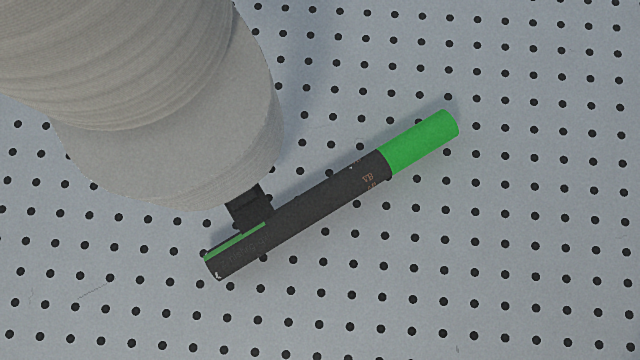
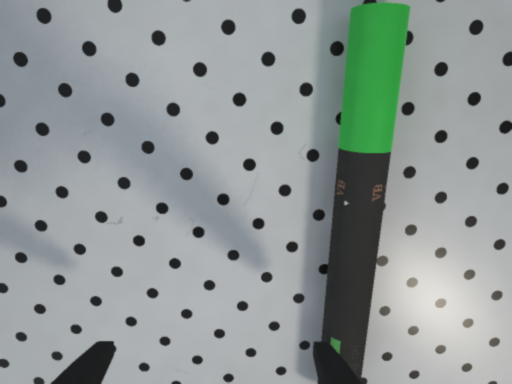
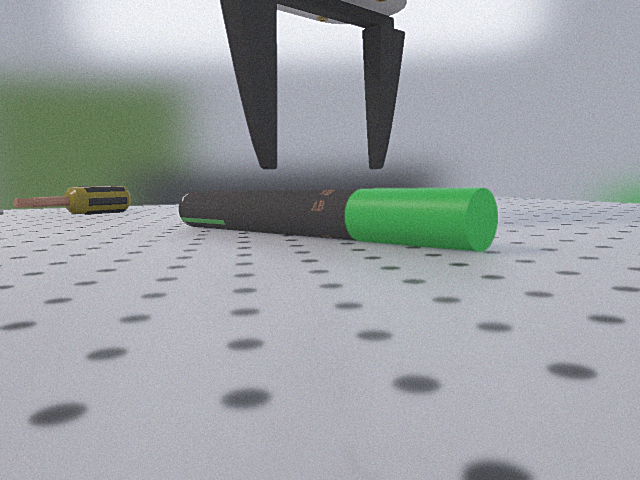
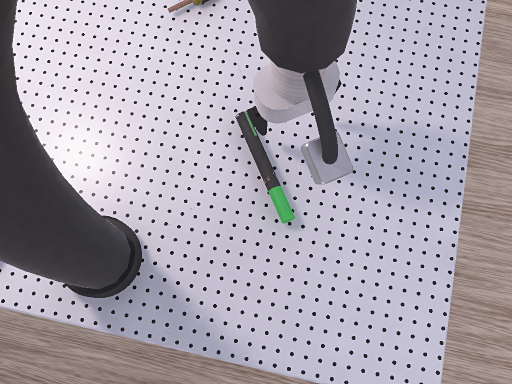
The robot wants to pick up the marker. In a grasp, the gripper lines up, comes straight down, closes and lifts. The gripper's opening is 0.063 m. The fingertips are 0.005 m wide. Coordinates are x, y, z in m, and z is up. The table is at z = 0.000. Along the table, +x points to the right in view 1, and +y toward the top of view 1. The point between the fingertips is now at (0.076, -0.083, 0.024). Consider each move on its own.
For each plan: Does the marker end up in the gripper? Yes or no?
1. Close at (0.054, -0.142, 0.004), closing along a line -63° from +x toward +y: No
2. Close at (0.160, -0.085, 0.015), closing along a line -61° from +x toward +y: No
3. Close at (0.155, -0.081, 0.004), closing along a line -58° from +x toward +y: Yes
